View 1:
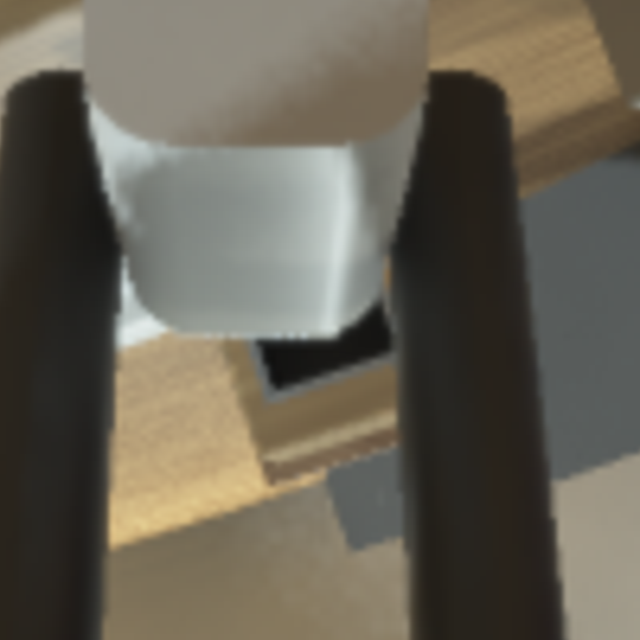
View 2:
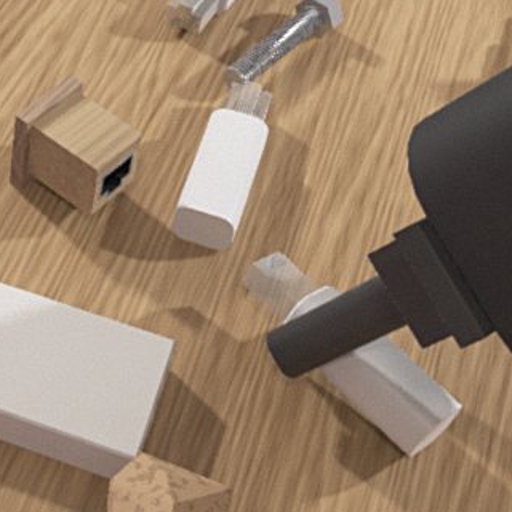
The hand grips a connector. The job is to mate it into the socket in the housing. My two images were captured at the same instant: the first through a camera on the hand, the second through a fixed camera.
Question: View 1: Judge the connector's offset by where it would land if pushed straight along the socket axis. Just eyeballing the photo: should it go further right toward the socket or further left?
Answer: It should go further right.
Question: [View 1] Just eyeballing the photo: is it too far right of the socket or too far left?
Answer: It's too far left.
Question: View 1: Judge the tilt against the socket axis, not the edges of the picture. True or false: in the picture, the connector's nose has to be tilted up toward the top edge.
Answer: True
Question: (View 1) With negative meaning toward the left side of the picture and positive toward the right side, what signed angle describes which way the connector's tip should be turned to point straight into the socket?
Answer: +6°
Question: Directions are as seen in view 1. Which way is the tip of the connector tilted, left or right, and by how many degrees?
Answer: Left, 6 degrees
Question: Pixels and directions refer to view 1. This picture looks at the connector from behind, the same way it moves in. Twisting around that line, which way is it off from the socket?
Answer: Clockwise.
